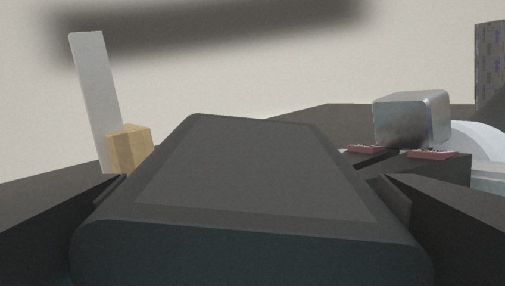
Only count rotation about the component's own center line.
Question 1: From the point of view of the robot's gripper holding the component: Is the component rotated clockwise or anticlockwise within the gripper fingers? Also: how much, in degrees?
5 degrees clockwise
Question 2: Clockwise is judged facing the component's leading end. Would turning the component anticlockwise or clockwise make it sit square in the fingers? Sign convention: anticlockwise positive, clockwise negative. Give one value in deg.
-5
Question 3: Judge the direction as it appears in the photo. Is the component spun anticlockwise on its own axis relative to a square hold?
No
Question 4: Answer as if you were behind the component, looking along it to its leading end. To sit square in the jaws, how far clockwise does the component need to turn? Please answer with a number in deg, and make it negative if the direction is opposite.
-5
